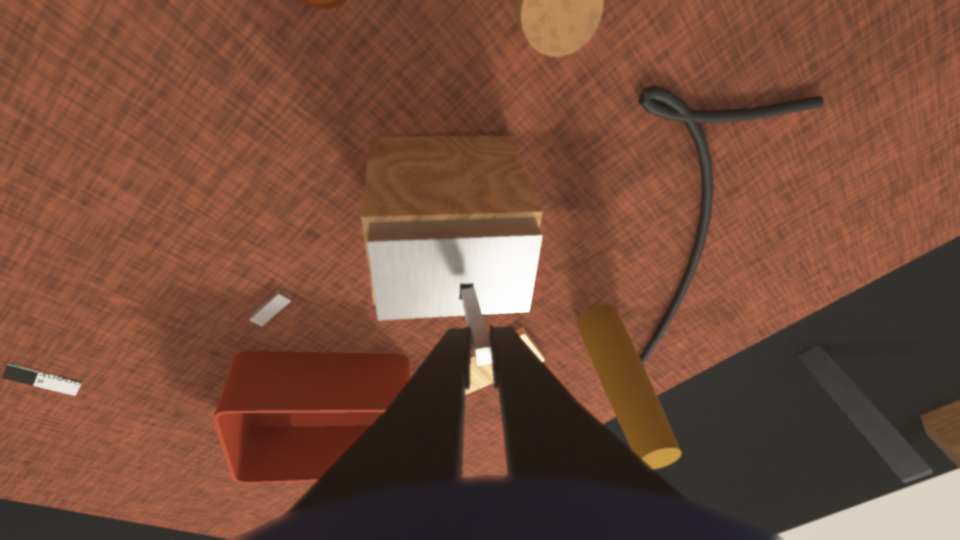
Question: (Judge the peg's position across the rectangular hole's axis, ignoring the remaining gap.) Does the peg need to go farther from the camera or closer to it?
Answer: Farther from the camera, by 3.2 mm.
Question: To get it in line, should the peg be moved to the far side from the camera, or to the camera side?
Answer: To the far side from the camera, 3.2 mm.
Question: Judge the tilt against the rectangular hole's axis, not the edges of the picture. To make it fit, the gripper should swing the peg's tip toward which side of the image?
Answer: Right
